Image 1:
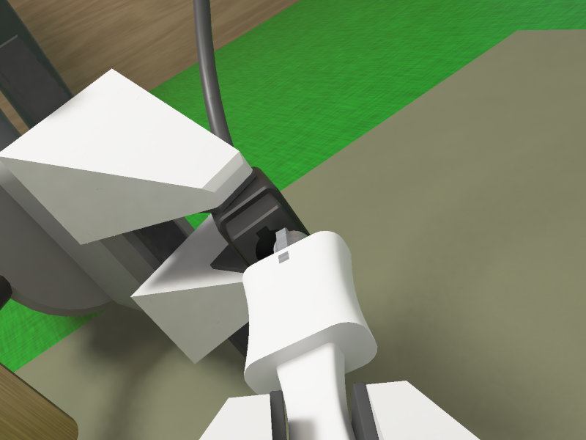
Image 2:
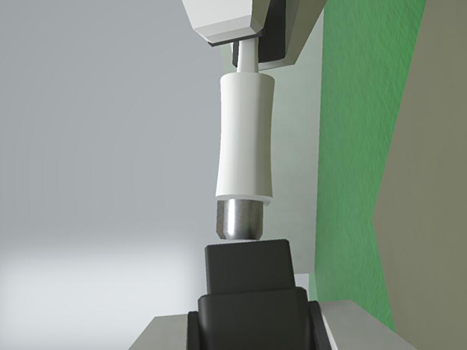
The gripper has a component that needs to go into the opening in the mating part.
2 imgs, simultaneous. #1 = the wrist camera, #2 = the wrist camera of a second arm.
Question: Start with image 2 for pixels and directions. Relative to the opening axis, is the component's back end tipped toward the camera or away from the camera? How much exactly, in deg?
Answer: 16 degrees toward
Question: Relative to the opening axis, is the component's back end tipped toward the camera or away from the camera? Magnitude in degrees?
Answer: 16 degrees toward
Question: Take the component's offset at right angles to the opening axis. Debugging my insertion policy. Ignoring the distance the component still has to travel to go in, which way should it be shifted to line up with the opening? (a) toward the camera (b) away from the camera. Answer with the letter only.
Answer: a
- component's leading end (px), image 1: (293, 244)
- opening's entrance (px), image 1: (275, 248)
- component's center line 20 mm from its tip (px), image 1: (304, 323)
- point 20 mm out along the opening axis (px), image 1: (306, 297)
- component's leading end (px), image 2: (242, 240)
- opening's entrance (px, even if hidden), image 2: (245, 251)
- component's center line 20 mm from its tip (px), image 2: (245, 132)
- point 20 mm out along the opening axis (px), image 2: (235, 149)
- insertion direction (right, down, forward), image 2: [0.09, 0.89, -0.45]
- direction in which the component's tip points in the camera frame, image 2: [-0.03, 0.98, -0.18]
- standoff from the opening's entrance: 3.0 mm
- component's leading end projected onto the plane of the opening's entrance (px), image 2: (244, 256)
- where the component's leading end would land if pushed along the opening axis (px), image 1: (288, 238)
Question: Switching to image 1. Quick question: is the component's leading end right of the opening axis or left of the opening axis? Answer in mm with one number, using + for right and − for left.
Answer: 2.5
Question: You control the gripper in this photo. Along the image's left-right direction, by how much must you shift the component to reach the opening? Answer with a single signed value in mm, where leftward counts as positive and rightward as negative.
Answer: +2.5 mm
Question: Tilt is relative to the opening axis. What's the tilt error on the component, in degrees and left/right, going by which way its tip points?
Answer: 10° right
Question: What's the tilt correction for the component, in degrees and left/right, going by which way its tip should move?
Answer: 10° left
